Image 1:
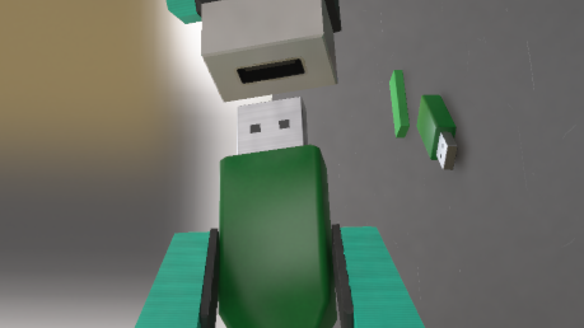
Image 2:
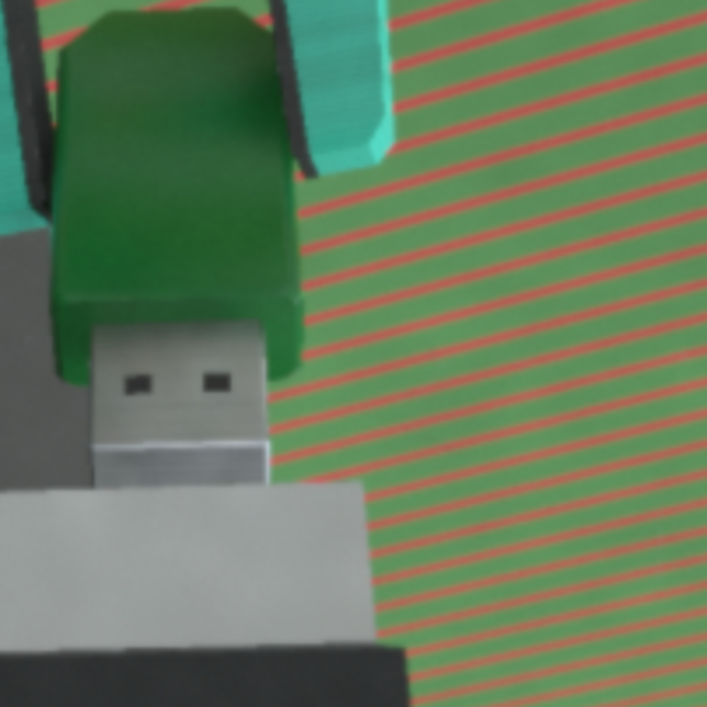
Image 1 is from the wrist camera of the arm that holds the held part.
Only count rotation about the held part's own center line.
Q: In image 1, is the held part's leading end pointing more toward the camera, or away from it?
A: Away
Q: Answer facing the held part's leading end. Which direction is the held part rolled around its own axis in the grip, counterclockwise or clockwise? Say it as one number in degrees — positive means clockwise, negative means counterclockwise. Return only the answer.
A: 11
